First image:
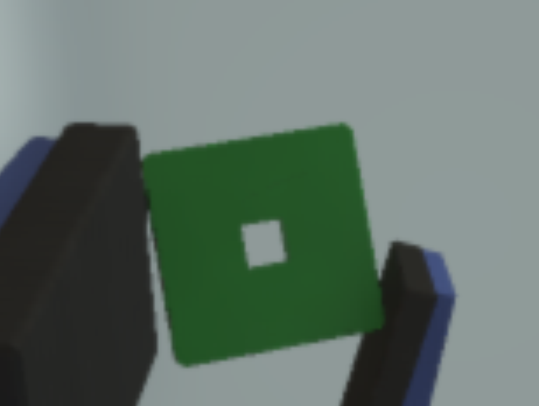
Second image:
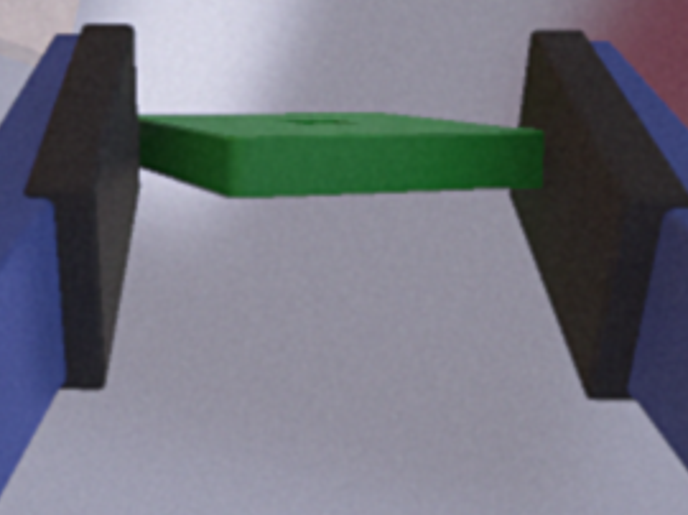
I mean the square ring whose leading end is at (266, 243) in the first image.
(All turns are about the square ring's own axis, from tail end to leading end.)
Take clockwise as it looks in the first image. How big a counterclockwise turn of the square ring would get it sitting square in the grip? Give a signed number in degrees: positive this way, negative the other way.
-23
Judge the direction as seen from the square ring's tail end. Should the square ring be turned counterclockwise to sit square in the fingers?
Yes
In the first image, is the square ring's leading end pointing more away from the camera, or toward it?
Toward
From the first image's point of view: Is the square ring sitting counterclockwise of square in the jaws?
Yes
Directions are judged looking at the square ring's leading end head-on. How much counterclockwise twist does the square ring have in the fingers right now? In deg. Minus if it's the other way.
23
